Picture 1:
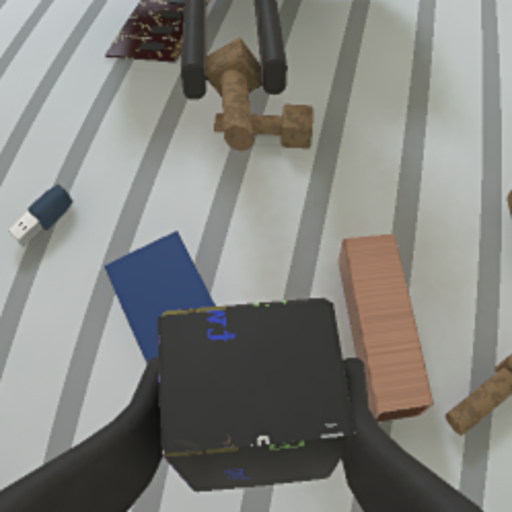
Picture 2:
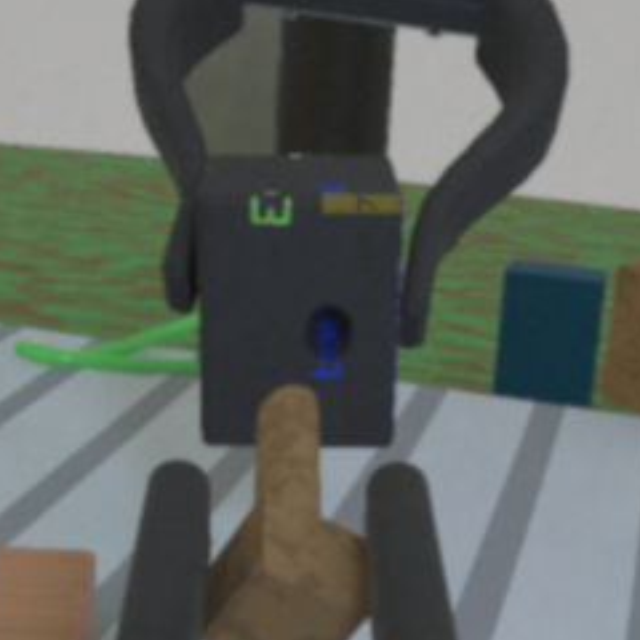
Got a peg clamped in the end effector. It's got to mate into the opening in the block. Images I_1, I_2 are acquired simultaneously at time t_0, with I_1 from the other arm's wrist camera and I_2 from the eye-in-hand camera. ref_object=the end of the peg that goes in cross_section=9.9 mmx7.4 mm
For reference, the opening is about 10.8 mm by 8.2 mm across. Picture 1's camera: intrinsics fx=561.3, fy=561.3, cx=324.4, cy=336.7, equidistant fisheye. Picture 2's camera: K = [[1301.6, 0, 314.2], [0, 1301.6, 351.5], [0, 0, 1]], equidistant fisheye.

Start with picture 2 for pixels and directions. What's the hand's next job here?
Swing the peg's back end 7 deg toward the camera, pivoting on its tip. Twist it 31 deg counterclockwise, as seen from its back end. Move the peg 6.7 mm right and 11.7 mm away from the camera. Then push it straight in.

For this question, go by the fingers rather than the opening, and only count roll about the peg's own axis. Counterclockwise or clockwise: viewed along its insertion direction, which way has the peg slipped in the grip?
It has slipped clockwise in the grip.

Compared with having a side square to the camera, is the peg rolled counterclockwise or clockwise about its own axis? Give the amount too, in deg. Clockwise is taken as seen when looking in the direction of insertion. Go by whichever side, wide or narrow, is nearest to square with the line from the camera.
clockwise, 31 deg

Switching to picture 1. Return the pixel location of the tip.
(238, 139)

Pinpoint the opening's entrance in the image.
(225, 351)

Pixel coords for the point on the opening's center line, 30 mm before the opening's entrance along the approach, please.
(218, 245)

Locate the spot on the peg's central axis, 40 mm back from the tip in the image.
(233, 64)

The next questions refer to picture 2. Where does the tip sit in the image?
(287, 413)

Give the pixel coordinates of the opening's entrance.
(329, 334)

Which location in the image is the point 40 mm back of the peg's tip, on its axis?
(287, 612)

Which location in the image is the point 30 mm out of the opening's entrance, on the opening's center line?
(333, 405)

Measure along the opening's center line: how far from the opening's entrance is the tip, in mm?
57.3 mm

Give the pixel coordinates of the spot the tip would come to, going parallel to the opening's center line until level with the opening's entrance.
(289, 273)

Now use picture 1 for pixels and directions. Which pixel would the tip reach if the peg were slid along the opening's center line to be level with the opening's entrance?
(254, 328)
